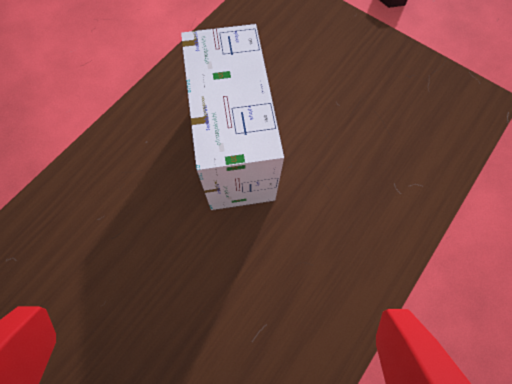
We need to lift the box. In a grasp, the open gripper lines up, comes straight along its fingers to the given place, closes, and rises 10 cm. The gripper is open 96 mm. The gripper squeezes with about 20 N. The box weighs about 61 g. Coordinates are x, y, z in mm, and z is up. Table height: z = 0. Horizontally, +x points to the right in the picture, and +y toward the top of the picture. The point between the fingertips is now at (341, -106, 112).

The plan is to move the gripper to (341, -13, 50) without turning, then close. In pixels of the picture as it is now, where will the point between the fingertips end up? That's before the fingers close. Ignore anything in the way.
(232, 142)

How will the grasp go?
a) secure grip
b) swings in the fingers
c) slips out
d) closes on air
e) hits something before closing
a

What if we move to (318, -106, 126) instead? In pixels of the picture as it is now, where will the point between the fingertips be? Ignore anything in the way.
(118, 323)

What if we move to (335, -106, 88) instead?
(205, 322)
